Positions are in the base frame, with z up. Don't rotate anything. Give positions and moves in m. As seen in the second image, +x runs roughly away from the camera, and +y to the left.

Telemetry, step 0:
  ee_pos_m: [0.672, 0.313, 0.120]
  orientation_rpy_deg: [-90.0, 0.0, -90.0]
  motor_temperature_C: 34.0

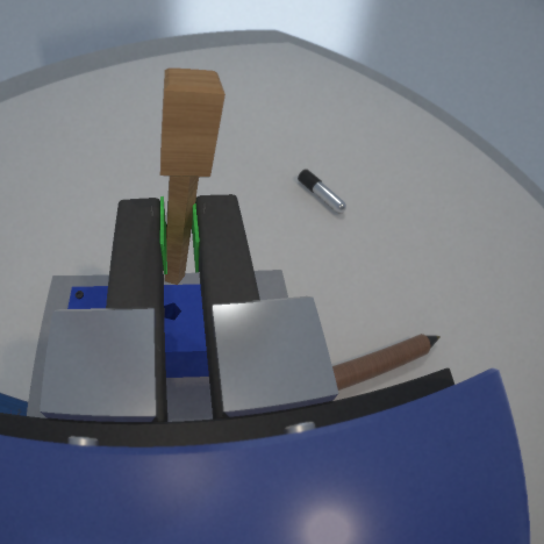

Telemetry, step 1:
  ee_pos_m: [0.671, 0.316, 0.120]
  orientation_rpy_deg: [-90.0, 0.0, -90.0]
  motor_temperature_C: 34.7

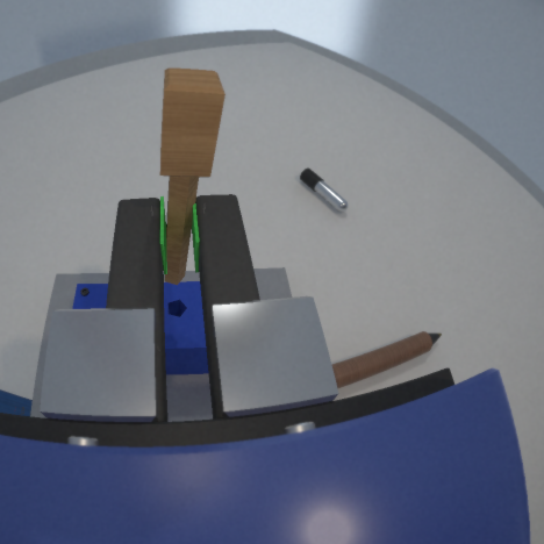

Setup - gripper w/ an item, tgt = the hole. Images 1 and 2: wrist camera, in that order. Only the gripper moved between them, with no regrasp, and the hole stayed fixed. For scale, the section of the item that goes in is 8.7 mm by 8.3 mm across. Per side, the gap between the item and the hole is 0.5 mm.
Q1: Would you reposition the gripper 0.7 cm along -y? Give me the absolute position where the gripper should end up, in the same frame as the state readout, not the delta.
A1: [0.671, 0.309, 0.120]

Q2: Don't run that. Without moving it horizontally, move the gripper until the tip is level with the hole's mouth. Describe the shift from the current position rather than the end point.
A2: [0.000, 0.000, -0.029]
